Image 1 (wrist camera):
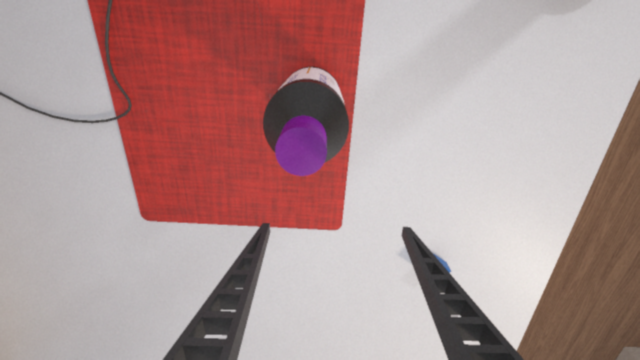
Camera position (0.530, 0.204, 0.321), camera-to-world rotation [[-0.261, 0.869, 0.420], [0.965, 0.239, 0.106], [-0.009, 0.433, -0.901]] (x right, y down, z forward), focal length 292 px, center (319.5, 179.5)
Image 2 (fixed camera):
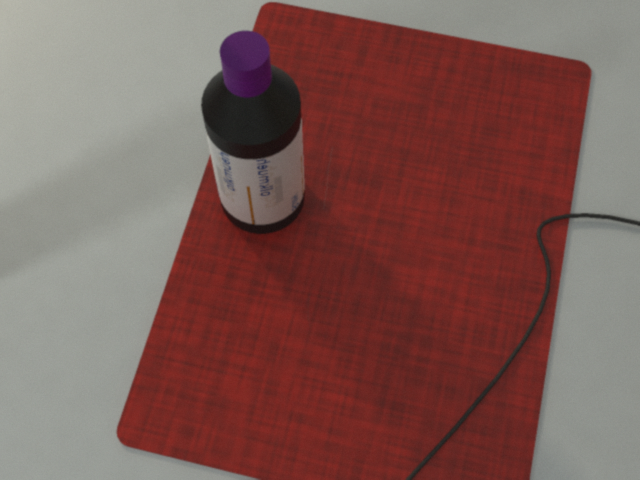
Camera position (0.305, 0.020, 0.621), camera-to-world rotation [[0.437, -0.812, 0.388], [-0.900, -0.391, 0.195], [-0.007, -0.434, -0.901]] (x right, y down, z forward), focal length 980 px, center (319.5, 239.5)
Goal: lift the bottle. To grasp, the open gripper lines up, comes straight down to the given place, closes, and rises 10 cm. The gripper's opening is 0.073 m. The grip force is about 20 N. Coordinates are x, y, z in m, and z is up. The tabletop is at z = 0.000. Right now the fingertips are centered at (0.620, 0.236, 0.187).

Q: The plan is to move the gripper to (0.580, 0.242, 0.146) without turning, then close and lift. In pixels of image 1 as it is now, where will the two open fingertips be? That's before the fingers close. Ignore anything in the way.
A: (302, 140) and (419, 143)

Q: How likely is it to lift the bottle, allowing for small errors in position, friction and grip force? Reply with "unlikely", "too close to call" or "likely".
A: unlikely

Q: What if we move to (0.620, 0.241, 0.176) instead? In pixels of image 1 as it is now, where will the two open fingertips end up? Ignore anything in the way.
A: (282, 218) and (405, 221)

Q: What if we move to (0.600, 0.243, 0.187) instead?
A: (290, 201) and (428, 204)
